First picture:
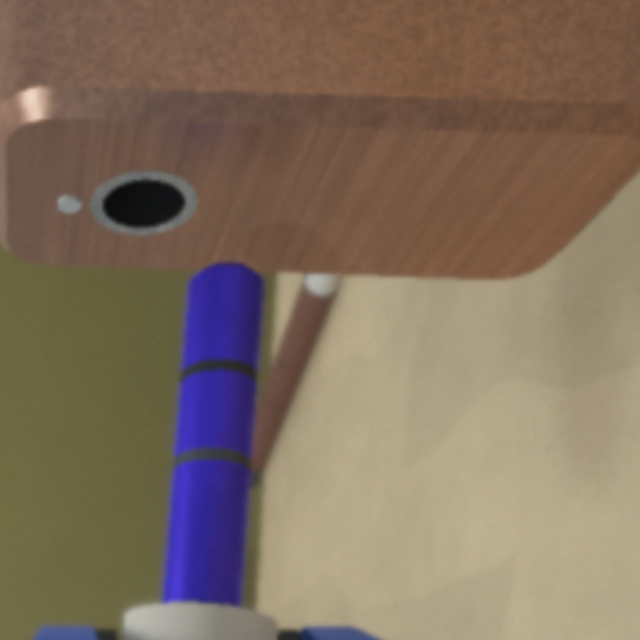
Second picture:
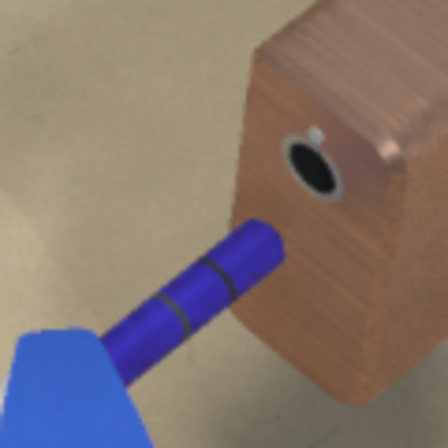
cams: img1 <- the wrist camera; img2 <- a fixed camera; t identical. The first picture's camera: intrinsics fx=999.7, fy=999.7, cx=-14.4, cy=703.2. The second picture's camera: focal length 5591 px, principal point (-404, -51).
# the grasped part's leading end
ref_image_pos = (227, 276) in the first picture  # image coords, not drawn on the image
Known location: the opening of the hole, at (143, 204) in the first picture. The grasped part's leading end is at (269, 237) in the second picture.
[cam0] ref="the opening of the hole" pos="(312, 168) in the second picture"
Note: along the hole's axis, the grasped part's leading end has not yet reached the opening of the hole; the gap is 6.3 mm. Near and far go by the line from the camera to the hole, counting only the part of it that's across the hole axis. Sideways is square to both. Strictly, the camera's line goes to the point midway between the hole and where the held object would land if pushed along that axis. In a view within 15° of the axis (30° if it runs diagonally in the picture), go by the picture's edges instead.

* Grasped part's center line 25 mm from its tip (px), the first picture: (204, 561)
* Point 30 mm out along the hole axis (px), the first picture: (129, 545)
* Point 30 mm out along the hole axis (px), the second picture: (124, 317)
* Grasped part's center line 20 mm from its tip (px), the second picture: (148, 334)
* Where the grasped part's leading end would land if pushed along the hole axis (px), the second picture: (307, 207)
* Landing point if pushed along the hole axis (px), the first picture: (229, 206)
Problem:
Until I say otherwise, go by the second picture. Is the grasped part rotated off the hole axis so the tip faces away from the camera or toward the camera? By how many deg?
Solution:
Away, 3 degrees
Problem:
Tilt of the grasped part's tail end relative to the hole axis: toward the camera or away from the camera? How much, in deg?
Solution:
Toward, 3 degrees
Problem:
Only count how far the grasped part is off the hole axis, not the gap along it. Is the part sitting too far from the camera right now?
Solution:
Yes
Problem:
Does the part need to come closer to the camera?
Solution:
Yes.
